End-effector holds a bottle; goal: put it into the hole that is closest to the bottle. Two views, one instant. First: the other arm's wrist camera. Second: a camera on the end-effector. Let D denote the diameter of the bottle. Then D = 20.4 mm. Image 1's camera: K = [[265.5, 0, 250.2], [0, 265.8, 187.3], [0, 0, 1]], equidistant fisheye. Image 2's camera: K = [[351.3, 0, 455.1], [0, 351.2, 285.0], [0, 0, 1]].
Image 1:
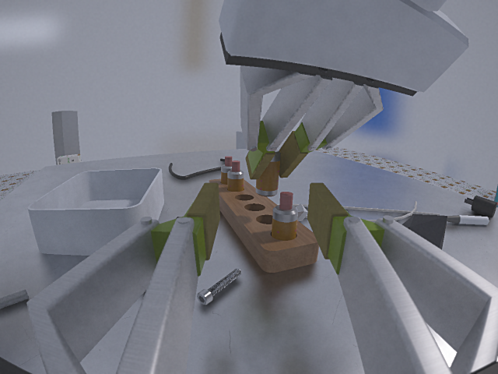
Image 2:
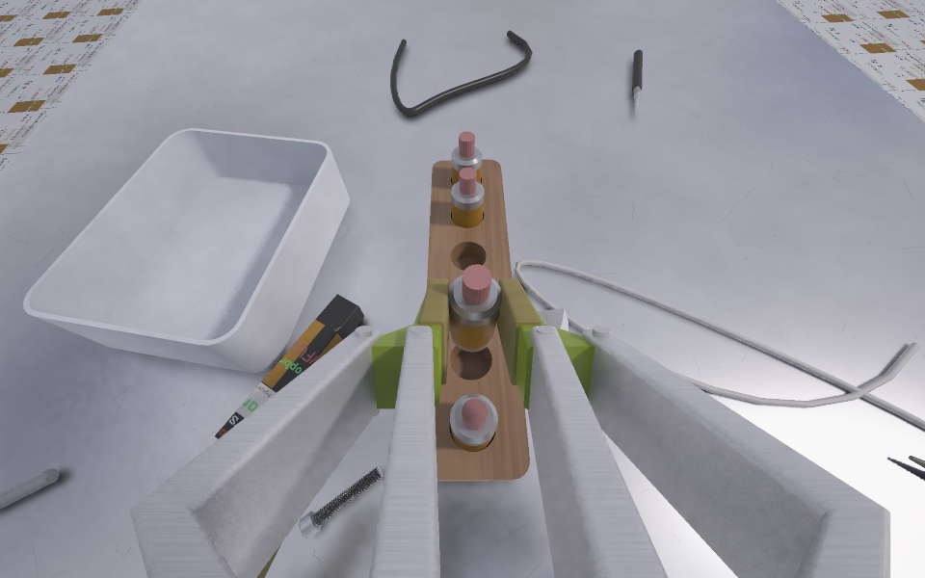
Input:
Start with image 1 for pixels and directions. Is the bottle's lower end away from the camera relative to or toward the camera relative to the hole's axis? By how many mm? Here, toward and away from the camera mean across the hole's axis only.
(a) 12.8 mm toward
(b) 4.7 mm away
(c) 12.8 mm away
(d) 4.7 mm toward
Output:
b
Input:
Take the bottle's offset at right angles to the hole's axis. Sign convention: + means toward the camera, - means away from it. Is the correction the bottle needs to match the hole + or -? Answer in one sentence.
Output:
The correction is +.
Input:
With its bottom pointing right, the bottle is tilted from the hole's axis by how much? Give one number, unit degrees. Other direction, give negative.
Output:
-1.5
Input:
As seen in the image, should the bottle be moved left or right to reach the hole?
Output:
Right
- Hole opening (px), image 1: (267,219)
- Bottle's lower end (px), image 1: (266,193)
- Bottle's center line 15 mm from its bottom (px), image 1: (267,178)
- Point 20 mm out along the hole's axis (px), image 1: (268,199)
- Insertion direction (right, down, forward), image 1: [-0.02, 0.96, 0.29]
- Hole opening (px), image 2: (471,359)
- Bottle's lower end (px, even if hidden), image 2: (471,332)
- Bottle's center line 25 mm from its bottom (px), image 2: (473,310)
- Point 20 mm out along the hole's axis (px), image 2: (471,345)
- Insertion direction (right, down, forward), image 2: [0.02, 0.51, 0.86]
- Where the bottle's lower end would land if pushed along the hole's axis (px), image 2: (470,349)
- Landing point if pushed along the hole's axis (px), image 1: (265,217)
